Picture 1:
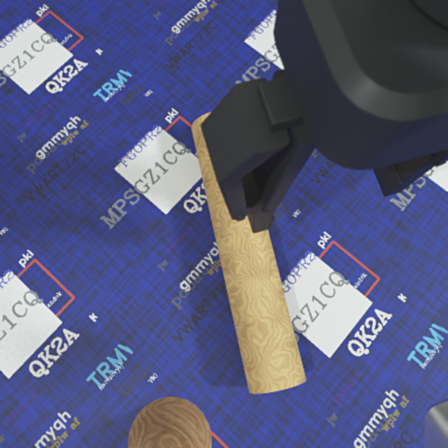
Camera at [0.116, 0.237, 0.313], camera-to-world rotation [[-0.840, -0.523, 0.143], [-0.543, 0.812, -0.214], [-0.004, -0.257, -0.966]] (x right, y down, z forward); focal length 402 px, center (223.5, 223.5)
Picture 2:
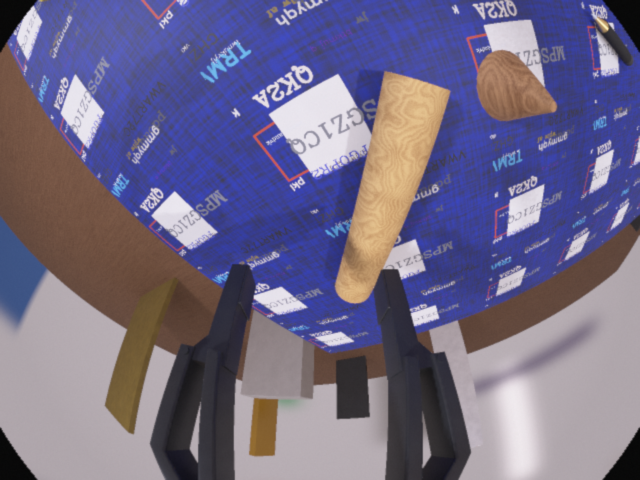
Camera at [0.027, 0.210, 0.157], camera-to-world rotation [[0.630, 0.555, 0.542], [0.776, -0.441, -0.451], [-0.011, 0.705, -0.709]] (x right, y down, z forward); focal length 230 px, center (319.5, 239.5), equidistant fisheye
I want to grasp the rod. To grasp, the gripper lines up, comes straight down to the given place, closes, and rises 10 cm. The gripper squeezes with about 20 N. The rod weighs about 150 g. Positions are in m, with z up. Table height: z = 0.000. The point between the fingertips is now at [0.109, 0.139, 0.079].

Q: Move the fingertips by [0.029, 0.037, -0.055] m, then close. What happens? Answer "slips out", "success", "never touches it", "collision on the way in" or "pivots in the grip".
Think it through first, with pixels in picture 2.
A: Open fingertips: [331, 214] and [422, 219]
Their height above the table: 0.024 m
Way in: clear.
The fingers overlap it by 0.016 m from their tips.
Width at the pads: 0.039 m
Once gripped, the pads press on it about 15° from head-on.
Weight: about 150 g
Center of mass: [379, 213], 0.000 m horizontally from the middle of where it's gripped
The pads can hold that.
Answer: success

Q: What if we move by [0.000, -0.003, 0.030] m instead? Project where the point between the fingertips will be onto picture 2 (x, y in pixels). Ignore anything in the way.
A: [309, 328]

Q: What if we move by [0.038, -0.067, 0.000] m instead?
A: [283, 326]

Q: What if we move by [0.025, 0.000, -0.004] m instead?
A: [339, 291]

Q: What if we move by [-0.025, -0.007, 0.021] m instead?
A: [269, 296]

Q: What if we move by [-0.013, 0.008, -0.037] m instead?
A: [312, 217]

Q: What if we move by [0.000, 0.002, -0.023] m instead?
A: [318, 248]

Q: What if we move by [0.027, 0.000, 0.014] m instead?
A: [342, 316]
